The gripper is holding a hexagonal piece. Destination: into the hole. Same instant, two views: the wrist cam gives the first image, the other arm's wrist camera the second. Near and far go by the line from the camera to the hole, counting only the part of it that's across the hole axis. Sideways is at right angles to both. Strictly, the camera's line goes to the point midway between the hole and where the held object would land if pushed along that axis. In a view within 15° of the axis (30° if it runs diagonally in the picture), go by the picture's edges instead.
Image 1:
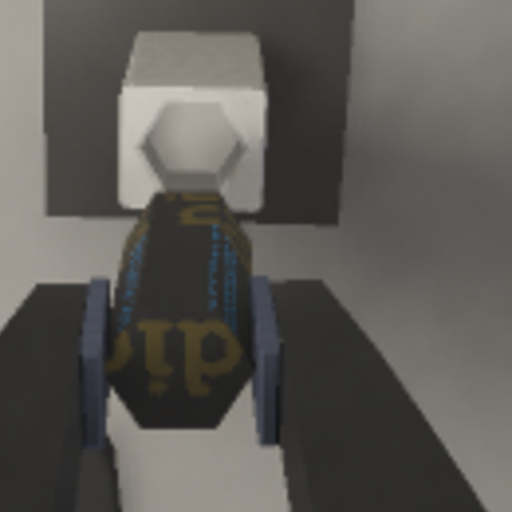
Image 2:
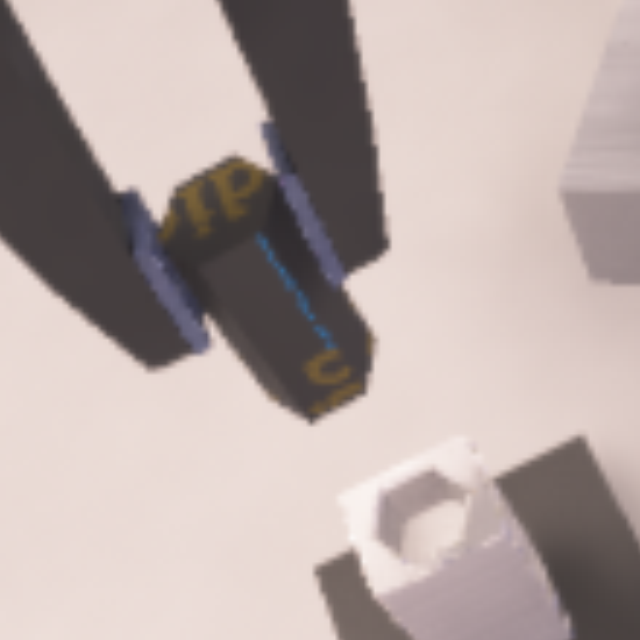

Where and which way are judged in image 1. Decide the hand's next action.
Twist the hexagonal piece 2 deg clockwise, as seen from its tail end. Then push it straight in.
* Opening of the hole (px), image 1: (192, 150)
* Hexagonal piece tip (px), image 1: (187, 242)
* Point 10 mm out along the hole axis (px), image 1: (191, 171)
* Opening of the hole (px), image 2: (420, 513)
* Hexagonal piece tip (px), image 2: (323, 369)
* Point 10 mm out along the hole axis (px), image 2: (396, 479)
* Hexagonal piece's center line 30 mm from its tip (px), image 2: (225, 223)
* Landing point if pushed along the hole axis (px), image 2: (420, 512)
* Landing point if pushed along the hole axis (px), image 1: (192, 150)
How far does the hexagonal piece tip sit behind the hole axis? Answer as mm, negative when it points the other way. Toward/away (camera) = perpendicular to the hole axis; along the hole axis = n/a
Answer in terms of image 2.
+0.1
